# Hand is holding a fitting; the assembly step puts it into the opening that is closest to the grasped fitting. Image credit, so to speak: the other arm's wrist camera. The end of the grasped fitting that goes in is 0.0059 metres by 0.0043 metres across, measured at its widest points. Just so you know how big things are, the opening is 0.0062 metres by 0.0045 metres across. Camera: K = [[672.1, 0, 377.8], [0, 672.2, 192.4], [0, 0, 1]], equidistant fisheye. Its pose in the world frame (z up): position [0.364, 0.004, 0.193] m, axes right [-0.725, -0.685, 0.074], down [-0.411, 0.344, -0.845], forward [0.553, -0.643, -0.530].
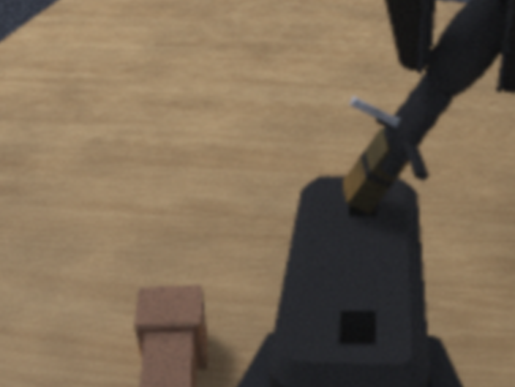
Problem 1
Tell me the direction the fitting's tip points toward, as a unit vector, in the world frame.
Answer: [0.34, 0.34, -0.88]

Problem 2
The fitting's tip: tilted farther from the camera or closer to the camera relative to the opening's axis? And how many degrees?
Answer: 0°

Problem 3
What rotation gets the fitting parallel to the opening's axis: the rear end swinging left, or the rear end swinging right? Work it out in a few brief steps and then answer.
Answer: Tip at (355, 197)
30 mm back along its center line: (470, 43)
If it were straight, that would be at (357, 10)
The difference has a component of 114.9 px right
At about 7.29 px/mm, that's 114.9 / 7.29 = 15.8 mm
Its rear end leans asin(15.8 / 30) = 32° that way, so its tip points left
=> left

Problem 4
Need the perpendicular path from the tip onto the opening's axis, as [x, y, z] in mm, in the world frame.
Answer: [-0.9, -0.9, 0.1]

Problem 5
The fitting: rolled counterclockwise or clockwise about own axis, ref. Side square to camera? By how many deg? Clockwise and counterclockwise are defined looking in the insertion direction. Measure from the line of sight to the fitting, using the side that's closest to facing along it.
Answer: Unclear from this view: somewhere between 15° counterclockwise and 46° counterclockwise. I'd look again from closer, or from another side.

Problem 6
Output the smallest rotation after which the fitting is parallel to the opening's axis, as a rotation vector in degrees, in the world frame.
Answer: [-22, 22, 0]

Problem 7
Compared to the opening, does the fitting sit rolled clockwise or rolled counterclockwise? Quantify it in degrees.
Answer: Unclear from this view: probably between 14° clockwise and 17° counterclockwise. A closer look or another angle would help.

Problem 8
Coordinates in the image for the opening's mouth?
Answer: (363, 205)

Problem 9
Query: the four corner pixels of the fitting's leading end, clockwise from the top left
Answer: (341, 181), (364, 191), (369, 214), (346, 204)

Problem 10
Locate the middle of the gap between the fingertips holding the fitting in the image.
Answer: (462, 74)

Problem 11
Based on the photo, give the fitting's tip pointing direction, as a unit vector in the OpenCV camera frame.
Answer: [-0.55, 0.72, 0.43]

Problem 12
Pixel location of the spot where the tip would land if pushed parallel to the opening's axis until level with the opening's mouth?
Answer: (355, 205)
